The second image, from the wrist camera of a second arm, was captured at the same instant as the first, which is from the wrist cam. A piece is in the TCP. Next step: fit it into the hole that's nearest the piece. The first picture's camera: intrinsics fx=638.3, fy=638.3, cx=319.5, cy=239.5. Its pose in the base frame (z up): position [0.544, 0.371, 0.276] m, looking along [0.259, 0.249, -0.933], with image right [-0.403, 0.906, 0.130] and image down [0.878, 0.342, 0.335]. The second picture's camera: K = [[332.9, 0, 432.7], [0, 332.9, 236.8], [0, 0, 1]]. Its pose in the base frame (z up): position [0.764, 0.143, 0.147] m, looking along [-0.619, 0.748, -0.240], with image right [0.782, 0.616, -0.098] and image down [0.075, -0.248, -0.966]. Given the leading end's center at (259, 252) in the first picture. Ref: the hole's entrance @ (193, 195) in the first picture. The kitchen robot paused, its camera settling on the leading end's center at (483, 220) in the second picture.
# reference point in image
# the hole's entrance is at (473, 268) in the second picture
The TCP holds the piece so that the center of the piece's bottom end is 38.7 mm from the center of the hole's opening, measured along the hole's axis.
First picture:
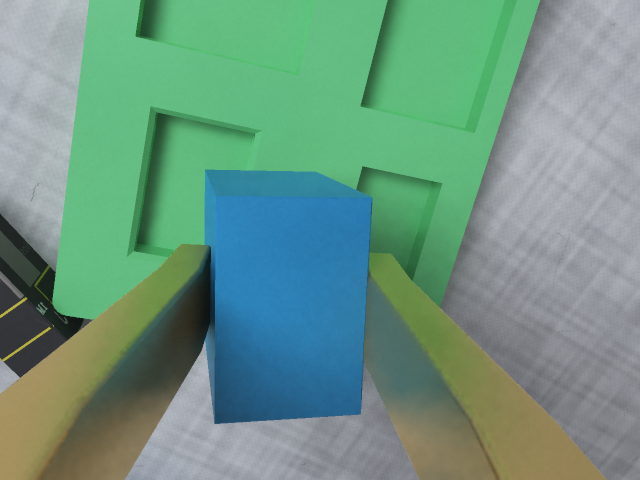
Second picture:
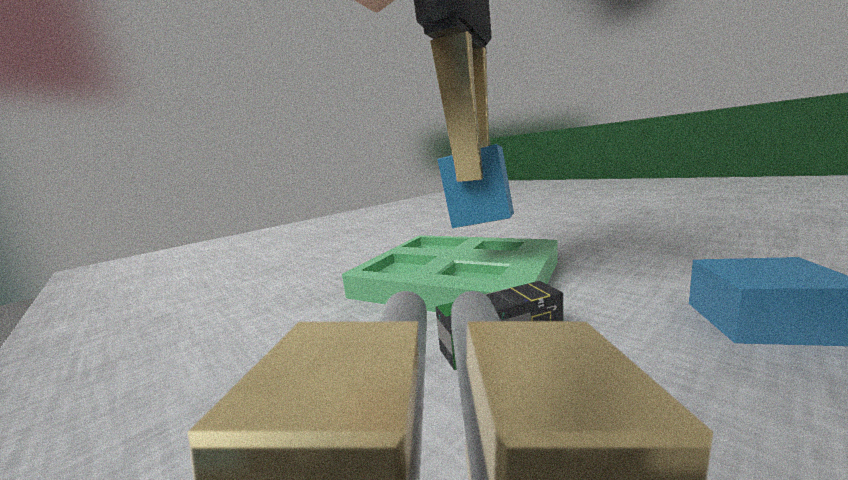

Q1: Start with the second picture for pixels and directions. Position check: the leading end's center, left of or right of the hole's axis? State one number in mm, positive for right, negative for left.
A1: 12
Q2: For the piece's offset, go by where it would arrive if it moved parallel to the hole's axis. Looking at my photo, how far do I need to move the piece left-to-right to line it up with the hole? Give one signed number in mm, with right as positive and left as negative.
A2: -12 mm
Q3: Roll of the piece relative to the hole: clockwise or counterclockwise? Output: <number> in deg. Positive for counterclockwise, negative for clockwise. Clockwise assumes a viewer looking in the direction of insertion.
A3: 10
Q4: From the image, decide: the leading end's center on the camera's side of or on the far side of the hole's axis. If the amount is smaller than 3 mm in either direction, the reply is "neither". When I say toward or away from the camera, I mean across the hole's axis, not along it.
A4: Far side
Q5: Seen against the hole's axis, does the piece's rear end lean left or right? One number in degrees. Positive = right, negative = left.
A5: -7
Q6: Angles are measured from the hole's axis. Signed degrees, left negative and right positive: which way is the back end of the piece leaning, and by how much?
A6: -7°
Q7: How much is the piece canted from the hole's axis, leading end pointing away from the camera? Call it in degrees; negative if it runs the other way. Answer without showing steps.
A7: -6
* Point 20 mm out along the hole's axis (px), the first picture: (189, 210)
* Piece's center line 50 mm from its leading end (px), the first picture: (284, 296)
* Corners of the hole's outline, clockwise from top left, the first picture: (155, 113), (255, 134), (227, 269), (132, 253)
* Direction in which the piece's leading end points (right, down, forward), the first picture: [-0.21, -0.20, 0.96]
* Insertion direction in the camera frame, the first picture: [-0.13, -0.33, 0.93]
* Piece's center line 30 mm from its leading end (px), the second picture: (477, 188)
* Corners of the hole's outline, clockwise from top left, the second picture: (438, 273), (454, 260), (508, 264), (496, 278)
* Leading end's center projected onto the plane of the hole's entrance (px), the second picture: (486, 260)
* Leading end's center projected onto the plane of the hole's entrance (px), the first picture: (255, 216)
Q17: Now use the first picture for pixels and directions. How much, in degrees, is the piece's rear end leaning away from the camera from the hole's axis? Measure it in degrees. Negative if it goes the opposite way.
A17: -8
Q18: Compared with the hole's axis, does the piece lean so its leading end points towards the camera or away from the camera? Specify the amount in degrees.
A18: Away, 8°
